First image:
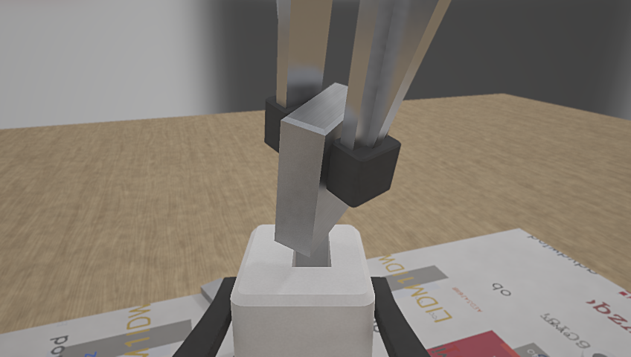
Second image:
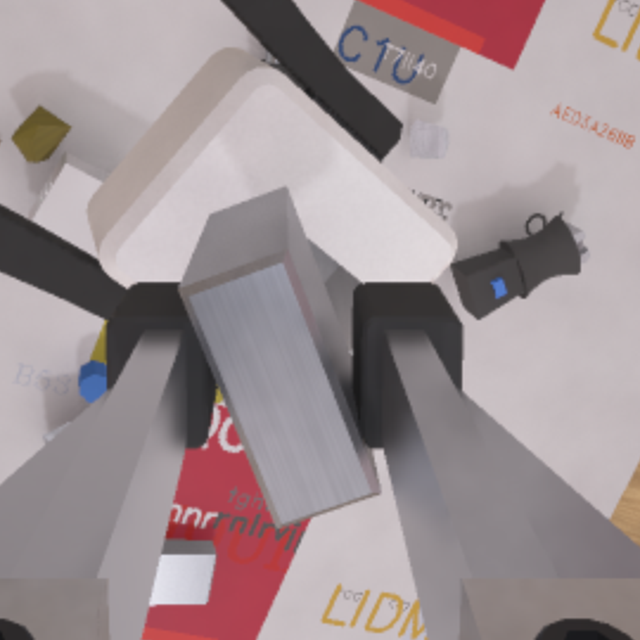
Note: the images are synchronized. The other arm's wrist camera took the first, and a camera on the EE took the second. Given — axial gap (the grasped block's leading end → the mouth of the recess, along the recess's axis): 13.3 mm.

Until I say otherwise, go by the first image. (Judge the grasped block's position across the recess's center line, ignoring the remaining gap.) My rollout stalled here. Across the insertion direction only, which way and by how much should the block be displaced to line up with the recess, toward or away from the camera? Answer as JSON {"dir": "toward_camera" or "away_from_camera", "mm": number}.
{"dir": "away_from_camera", "mm": 11}

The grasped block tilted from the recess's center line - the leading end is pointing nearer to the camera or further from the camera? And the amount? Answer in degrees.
17.6 degrees further

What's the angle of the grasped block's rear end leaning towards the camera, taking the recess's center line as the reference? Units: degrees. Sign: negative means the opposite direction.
+17.6

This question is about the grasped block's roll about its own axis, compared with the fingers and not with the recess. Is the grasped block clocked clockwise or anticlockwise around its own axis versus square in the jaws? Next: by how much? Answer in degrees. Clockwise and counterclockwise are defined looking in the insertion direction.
20.5 degrees anticlockwise

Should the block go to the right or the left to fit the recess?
It should go to the left.

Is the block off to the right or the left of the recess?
It's off to the right.

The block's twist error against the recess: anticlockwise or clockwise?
The twist error is clockwise.

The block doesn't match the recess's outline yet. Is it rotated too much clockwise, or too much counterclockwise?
It's rotated too much clockwise.

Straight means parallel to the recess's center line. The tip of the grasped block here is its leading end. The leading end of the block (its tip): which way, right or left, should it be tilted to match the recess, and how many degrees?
Right, 5.4°

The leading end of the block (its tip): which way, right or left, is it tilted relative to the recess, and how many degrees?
Left, 5.4°
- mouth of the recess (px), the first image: (311, 245)
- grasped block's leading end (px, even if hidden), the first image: (314, 223)
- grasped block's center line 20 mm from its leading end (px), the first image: (321, 172)
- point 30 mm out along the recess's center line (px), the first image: (311, 164)
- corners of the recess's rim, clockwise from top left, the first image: (295, 227), (328, 227), (331, 267), (291, 267)
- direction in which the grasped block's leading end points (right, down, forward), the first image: [-0.09, 0.82, 0.57]
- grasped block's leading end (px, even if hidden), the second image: (282, 287)
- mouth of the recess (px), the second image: (308, 287)
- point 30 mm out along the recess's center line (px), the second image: (375, 369)
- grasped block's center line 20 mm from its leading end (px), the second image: (282, 329)
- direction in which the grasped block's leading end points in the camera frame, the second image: [0.00, -0.19, 0.98]
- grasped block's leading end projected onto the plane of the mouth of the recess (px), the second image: (259, 256)
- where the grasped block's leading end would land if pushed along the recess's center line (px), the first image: (314, 260)

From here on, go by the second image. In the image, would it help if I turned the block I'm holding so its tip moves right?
No

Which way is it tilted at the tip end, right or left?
right

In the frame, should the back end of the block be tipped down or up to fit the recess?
down

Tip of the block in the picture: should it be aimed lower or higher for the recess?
higher
